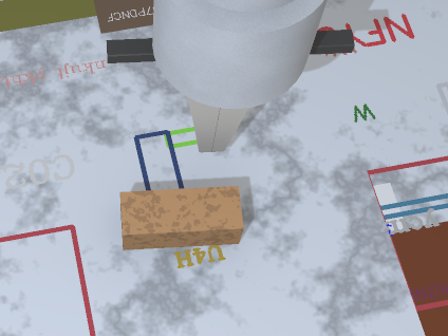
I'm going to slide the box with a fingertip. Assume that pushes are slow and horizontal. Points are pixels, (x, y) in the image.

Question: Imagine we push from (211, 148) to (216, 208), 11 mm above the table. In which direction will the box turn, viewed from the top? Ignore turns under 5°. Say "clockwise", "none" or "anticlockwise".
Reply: clockwise
